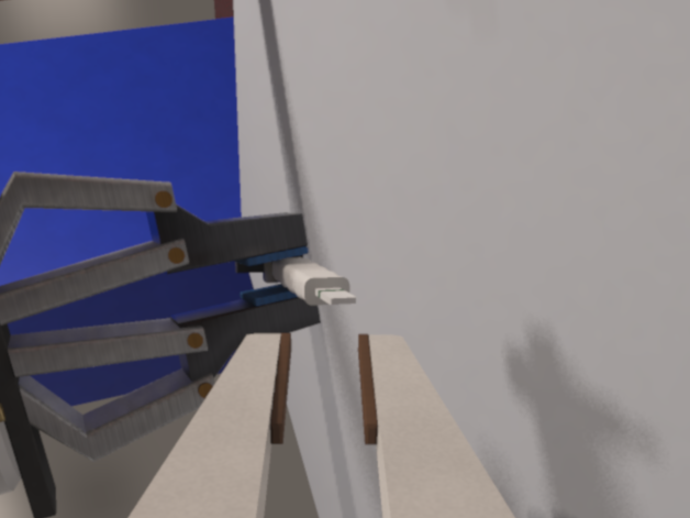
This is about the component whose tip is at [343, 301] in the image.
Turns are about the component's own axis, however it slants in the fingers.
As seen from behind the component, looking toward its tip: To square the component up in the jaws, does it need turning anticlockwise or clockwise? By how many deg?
9.3 deg clockwise
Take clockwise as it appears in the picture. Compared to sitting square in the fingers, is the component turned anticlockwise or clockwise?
Clockwise
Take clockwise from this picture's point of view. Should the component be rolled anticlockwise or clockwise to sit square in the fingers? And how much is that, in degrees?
9.3 deg anticlockwise
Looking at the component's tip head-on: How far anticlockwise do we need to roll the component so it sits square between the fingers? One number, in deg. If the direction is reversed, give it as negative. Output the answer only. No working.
+9.3
